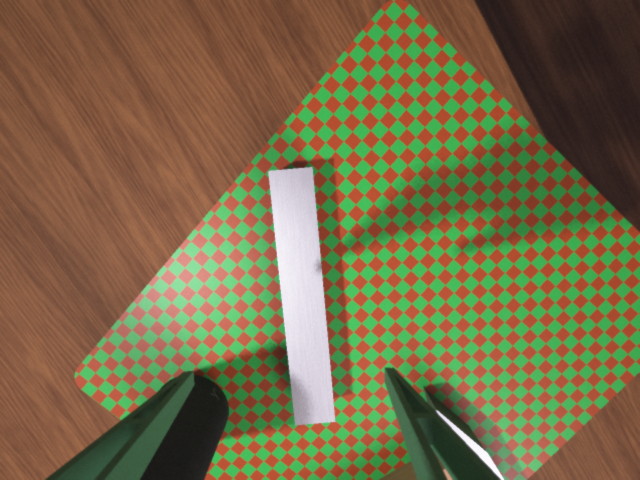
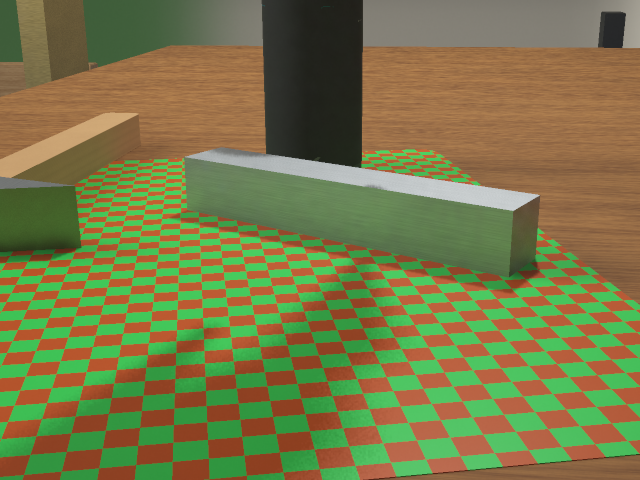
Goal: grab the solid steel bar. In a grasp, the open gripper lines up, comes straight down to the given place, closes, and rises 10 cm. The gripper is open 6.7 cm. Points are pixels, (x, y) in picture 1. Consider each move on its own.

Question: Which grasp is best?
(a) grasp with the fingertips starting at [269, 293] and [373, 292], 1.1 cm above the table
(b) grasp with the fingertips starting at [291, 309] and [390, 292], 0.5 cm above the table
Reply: (a)
